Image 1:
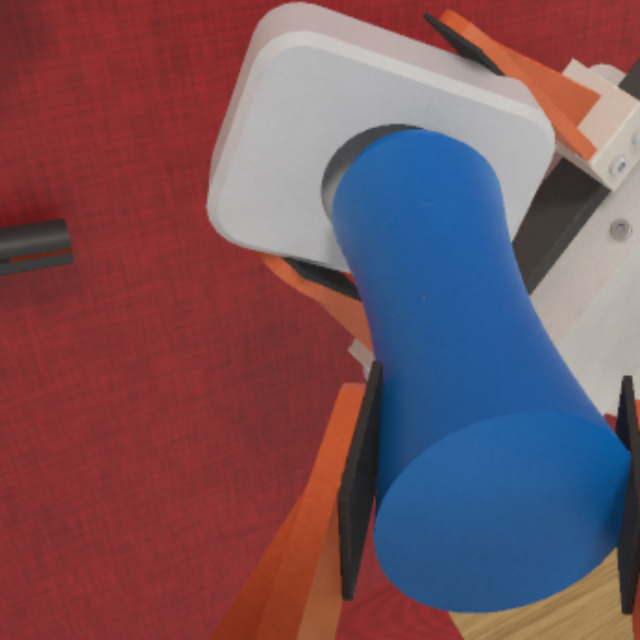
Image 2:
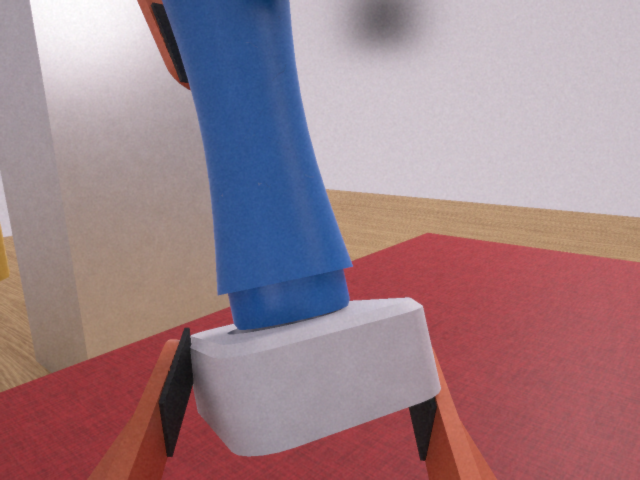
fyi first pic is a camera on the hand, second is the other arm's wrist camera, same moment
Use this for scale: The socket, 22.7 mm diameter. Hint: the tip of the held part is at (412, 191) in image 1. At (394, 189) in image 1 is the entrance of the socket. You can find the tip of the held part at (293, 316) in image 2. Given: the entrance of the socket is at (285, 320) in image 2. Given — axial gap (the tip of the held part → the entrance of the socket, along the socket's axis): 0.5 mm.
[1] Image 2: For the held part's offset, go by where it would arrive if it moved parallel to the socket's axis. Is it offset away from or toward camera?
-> Toward
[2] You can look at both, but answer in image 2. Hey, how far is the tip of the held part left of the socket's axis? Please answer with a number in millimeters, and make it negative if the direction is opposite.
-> -1.7
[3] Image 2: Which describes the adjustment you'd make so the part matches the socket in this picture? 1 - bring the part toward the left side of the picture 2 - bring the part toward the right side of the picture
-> 1
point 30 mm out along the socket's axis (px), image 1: (421, 294)
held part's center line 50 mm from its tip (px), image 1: (473, 393)
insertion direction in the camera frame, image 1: [-0.25, -0.47, 0.85]
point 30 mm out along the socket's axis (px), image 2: (254, 170)
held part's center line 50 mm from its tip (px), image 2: (240, 63)
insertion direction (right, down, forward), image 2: [0.21, 0.98, -0.05]
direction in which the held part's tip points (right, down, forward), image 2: [0.21, 0.98, -0.05]
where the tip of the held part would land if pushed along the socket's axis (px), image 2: (294, 319)
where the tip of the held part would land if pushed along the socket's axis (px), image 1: (412, 189)
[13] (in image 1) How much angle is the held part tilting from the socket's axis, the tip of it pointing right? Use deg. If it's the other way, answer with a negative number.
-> 0
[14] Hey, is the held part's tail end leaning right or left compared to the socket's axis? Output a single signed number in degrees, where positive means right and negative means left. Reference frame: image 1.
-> 0
